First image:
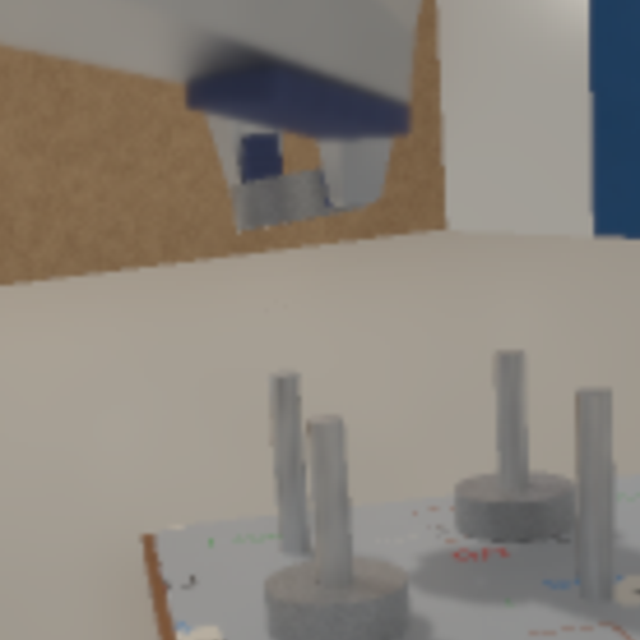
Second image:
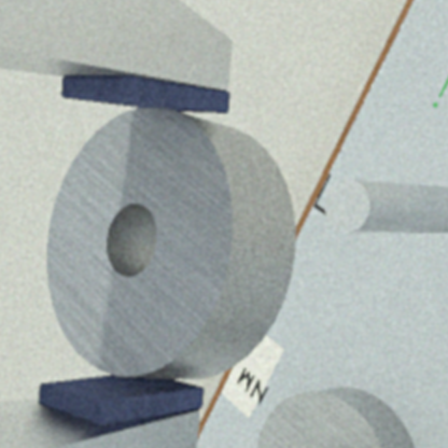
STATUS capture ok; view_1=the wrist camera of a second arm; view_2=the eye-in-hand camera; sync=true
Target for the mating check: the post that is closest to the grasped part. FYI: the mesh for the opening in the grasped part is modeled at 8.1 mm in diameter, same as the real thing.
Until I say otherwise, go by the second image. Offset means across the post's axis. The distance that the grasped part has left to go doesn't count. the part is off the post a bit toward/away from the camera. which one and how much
toward, 3.6 mm

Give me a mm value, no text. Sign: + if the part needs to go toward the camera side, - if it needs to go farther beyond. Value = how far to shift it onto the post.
-3.6

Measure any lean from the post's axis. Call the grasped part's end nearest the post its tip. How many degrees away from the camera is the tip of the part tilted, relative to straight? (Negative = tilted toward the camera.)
-2°

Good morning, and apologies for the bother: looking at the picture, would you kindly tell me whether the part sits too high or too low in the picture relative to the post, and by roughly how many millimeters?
Too low, by 6.1 mm

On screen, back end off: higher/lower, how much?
Higher, 7°

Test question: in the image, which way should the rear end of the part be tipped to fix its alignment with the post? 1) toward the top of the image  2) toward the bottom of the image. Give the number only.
2
